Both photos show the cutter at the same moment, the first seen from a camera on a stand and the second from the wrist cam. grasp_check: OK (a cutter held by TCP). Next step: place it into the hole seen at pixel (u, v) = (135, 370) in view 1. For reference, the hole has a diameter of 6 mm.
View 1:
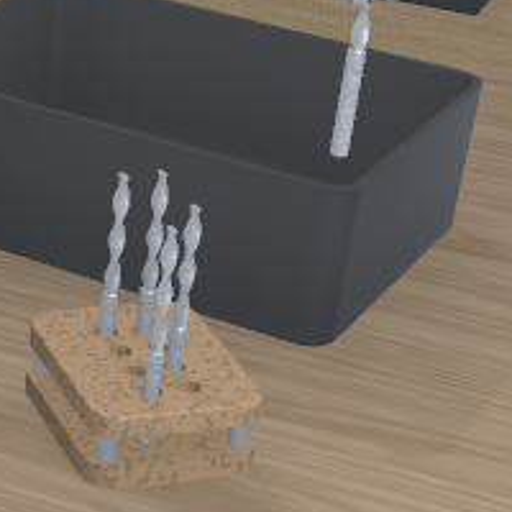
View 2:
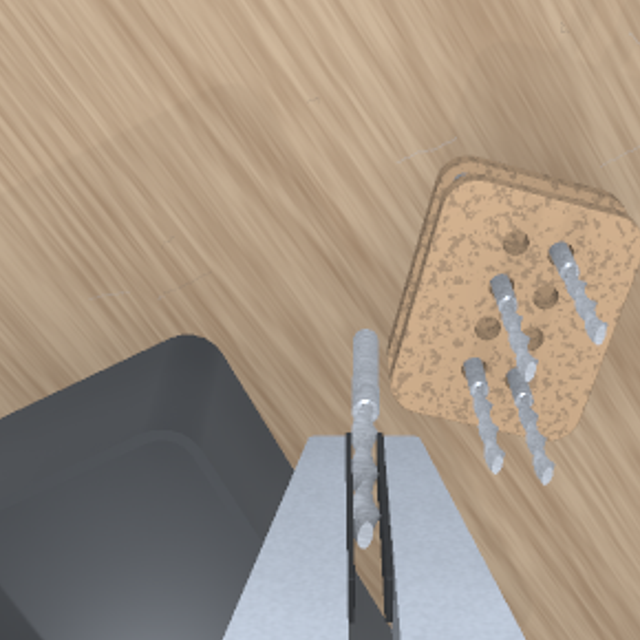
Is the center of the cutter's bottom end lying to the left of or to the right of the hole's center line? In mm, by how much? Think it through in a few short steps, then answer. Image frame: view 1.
Leading end at (338, 154), hole at (135, 370)
Gap along the axis ≈ 58.1 mm
Pushed straight in, it lands at (301, 363)
Its miss has a component of 163.2 px to the right
Scale that way ≈ 3.93 px/mm
Offset = 163.2 / 3.93 = 41.5 mm
Answer: right, 41.5 mm

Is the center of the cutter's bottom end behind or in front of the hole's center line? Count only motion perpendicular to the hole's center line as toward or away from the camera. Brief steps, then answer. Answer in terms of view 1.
View 1: leading end at (338, 154), hole at (135, 370)
View 2: leading end at (365, 339), hole at (545, 297)
Let g be the gap along the axis, d the offset away from view 1's camera, and s the offset to the right in view 1
s ≈ 41.6 mm
In view 1 it looks 58.0 mm out along the axis: 0.88 g + 0.48 d - 0.02 s = 58.0
In view 2 it looks -31.5 mm across the axis (right is positive): -0.92 d - 0.39 s = -31.5
Solving: g = 57.8 mm, d = 16.6 mm
Answer: behind
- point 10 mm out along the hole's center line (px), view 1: (139, 335)
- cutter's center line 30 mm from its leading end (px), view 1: (359, 34)
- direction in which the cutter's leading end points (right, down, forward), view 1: [-0.05, 0.87, 0.49]
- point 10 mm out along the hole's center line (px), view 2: (553, 314)
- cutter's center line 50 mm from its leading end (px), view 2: (365, 496)
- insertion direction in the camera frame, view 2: [-0.06, -0.45, 0.89]
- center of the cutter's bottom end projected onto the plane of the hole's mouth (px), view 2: (359, 231)
